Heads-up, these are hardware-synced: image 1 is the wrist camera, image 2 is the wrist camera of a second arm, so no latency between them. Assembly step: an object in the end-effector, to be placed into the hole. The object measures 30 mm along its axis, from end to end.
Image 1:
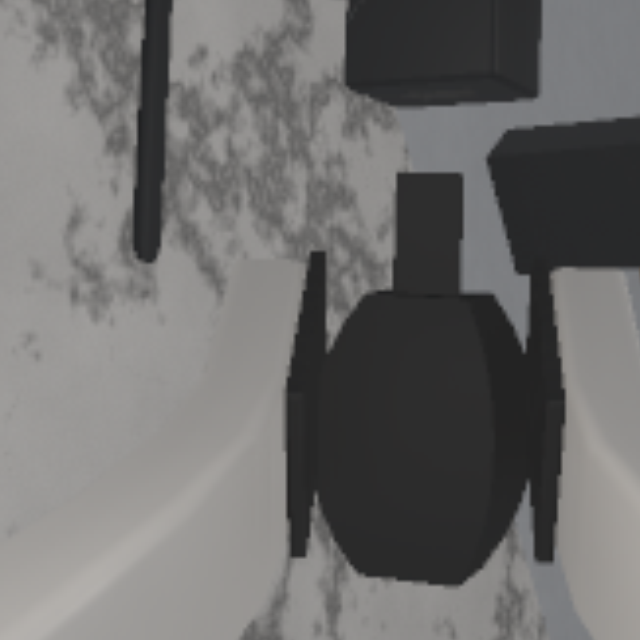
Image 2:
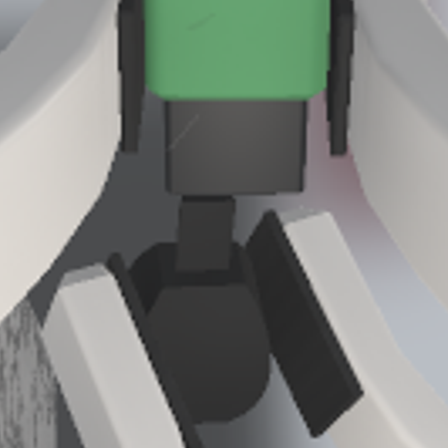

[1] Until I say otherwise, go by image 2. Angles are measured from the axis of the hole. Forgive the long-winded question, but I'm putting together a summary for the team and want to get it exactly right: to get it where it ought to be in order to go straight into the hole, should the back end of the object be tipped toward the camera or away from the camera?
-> Toward

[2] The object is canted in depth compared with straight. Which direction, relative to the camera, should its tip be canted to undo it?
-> Away from the camera

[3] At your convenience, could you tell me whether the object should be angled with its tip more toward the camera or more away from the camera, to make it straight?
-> Away

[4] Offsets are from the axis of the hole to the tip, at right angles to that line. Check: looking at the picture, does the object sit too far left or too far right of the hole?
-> Too far left

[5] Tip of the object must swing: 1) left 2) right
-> 1

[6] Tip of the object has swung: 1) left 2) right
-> 2

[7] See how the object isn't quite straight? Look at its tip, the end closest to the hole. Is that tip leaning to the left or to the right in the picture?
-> Right

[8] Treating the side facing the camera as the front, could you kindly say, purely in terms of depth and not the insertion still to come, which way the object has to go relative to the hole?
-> Toward the front

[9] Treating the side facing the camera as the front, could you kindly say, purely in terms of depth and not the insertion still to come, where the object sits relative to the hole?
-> Behind it

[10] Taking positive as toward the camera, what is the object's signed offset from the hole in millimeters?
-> -4 mm
